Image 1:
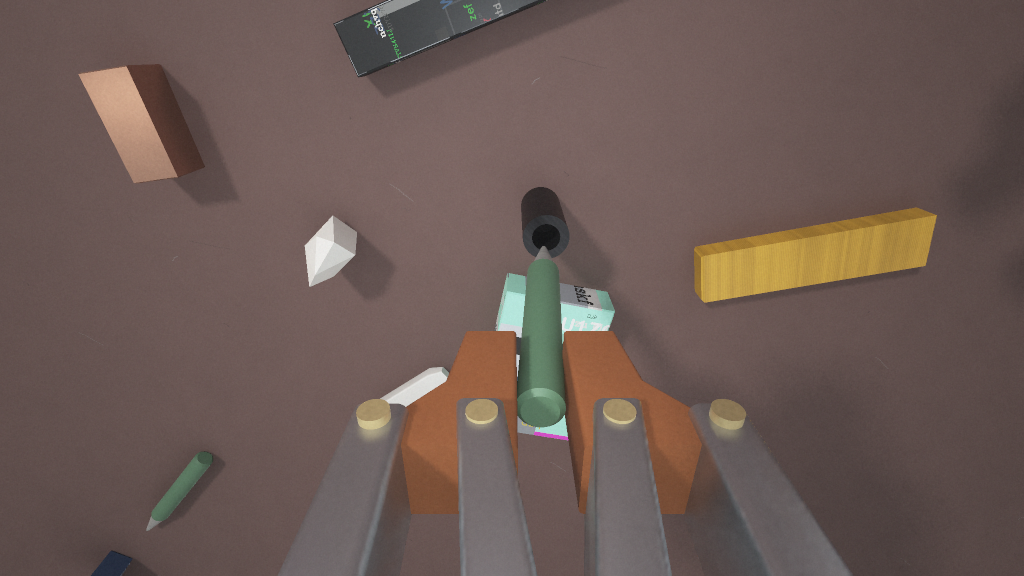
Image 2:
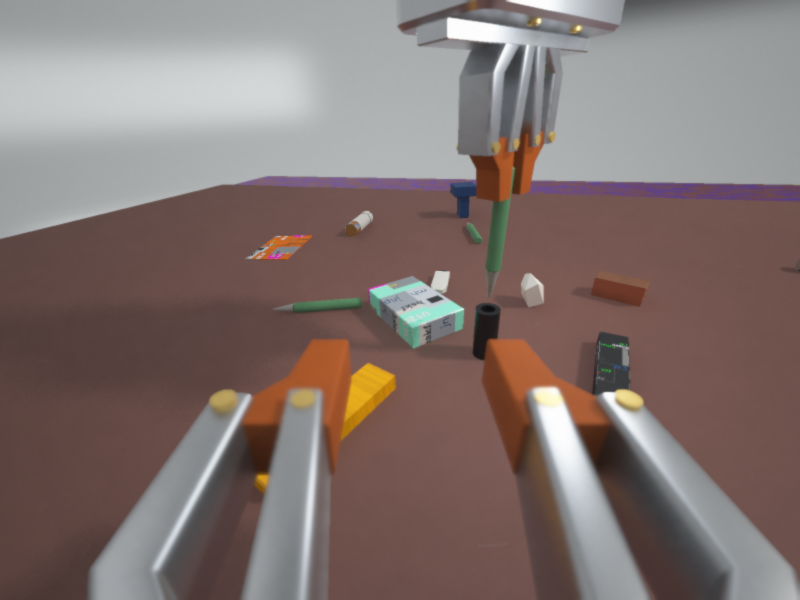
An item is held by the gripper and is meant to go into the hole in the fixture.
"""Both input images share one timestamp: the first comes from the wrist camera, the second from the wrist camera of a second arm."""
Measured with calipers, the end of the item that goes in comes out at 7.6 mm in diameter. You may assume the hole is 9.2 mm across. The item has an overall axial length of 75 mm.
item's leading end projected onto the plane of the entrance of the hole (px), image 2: [488, 307]
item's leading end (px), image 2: [489, 297]
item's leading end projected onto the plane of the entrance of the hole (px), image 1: [542, 239]

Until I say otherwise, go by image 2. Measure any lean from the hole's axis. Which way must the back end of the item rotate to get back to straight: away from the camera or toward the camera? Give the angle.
Toward the camera, 3.3°

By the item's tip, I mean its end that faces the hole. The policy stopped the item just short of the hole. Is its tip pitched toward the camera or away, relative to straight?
Its tip is pitched toward the camera.

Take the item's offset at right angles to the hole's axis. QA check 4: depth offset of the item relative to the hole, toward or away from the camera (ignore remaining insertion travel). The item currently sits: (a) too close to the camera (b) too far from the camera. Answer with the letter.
b
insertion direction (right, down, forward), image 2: [0.06, 0.87, 0.50]
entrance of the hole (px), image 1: [546, 237]
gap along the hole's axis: 7.5 mm
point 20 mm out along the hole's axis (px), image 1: [550, 262]
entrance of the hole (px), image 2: [488, 308]
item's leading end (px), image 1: [543, 248]
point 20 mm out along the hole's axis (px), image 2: [490, 279]
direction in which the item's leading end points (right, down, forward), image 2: [0.01, 0.89, 0.46]
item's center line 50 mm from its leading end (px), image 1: [541, 334]
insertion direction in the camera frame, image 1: [0.00, -0.45, 0.89]

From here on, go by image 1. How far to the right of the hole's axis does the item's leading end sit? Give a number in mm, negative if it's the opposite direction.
-1.3
